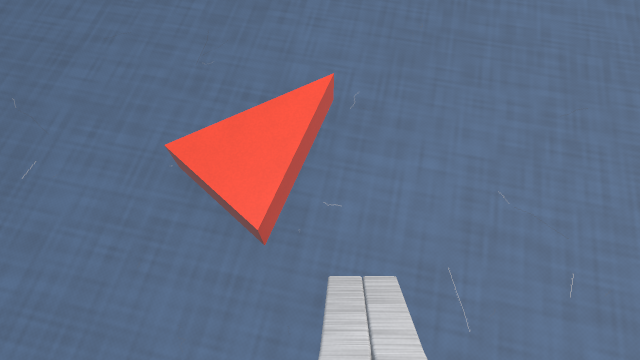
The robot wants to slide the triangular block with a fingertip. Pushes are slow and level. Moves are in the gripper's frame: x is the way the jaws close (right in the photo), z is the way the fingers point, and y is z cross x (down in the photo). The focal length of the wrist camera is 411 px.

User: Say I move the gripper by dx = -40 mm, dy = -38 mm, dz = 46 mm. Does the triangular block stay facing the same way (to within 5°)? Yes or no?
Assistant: No
